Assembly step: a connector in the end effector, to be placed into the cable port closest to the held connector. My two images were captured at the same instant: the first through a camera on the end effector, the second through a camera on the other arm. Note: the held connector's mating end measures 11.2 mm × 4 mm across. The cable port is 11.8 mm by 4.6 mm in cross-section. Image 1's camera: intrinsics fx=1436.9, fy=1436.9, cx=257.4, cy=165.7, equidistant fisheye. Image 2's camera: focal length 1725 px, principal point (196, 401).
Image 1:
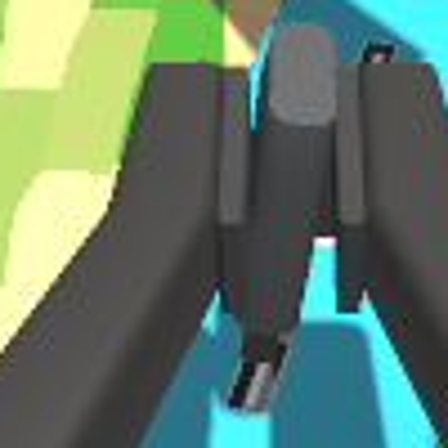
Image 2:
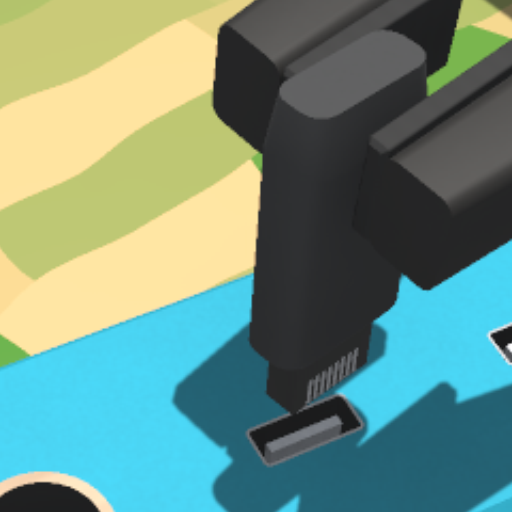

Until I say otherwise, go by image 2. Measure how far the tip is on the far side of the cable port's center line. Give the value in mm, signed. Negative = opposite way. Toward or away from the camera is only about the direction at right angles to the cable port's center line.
+0.2
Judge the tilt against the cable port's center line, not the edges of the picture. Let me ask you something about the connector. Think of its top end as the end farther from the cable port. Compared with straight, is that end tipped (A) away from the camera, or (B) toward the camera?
A
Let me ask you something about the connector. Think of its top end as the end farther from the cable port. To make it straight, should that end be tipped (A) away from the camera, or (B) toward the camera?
B
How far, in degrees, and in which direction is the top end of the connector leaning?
2° to the left
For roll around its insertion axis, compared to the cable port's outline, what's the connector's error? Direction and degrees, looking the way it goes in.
Counterclockwise 15°
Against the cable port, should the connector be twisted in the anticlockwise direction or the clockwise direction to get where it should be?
clockwise
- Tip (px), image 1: (258, 325)
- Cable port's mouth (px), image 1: (258, 374)
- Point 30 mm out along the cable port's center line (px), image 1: (260, 193)
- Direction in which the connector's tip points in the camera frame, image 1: [-0.11, 0.69, 0.71]
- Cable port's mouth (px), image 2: (305, 429)
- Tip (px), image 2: (316, 379)
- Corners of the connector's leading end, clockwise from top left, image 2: (265, 395), (339, 343), (366, 364), (292, 416)
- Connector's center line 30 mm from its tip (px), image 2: (343, 159)
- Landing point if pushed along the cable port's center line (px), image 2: (307, 428)
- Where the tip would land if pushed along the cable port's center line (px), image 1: (258, 375)
